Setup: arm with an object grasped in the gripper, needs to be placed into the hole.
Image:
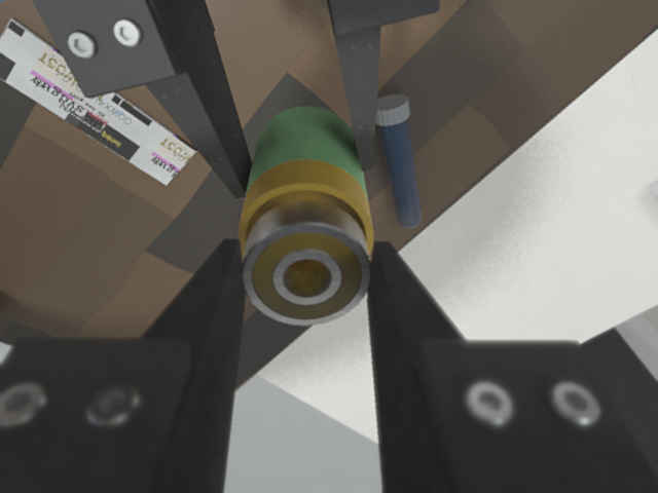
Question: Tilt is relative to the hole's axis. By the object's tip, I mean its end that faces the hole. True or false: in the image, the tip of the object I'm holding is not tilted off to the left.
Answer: False
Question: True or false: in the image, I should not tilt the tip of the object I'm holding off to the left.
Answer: True
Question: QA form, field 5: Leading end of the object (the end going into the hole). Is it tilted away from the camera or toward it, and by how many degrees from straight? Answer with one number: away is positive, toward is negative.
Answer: 5°
